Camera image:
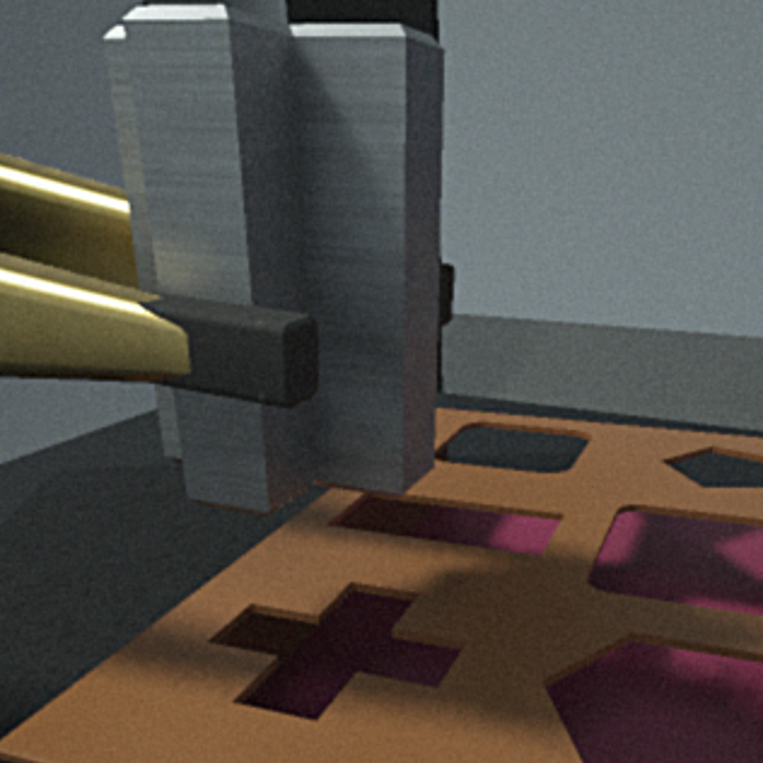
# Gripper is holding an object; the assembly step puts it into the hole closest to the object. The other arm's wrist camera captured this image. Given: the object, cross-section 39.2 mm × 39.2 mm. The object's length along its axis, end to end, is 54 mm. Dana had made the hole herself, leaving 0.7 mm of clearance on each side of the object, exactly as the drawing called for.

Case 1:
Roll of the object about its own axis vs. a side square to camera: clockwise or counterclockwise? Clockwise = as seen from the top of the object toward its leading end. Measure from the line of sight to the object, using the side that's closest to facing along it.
Clockwise

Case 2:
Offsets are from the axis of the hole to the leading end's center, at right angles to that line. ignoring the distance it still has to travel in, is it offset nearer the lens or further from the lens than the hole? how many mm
further from the lens, 6.1 mm

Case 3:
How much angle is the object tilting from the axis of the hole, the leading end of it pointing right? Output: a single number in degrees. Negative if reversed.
-2

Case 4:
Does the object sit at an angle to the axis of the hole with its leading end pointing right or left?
Left

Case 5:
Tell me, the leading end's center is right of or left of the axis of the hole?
Left

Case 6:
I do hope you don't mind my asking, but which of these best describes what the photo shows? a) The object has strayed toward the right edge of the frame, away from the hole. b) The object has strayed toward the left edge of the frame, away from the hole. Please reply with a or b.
b

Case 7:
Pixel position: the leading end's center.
(299, 469)

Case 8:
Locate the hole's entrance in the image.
(336, 642)

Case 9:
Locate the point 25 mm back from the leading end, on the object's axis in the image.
(289, 293)

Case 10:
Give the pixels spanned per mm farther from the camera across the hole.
3.1

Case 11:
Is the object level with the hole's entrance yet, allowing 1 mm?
No

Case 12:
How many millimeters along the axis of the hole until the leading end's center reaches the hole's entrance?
27.6 mm

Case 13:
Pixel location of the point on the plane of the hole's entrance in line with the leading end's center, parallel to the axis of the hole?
(316, 625)

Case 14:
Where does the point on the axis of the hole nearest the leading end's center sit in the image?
(321, 482)
